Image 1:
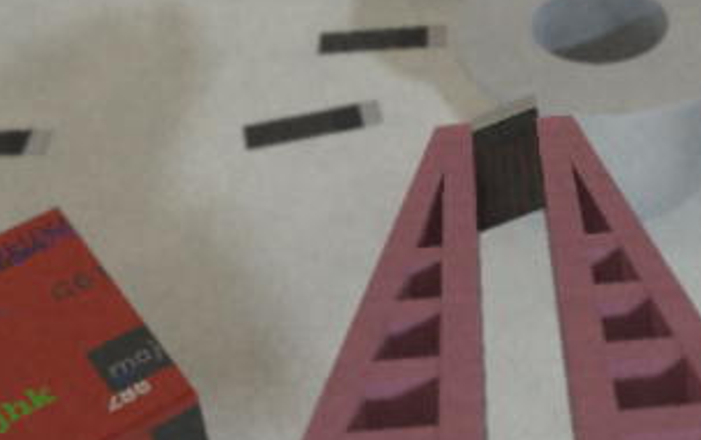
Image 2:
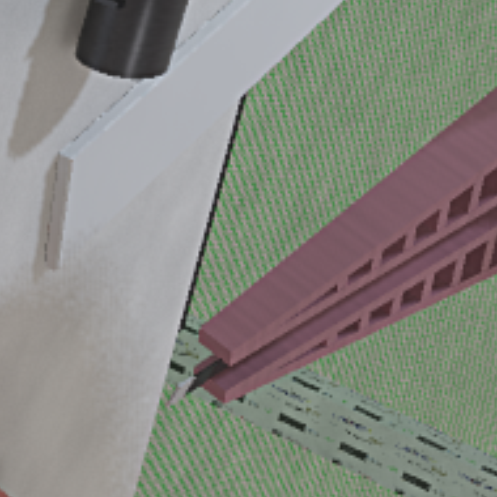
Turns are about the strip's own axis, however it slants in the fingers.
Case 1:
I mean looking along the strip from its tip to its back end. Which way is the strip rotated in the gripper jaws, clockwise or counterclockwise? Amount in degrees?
18° clockwise
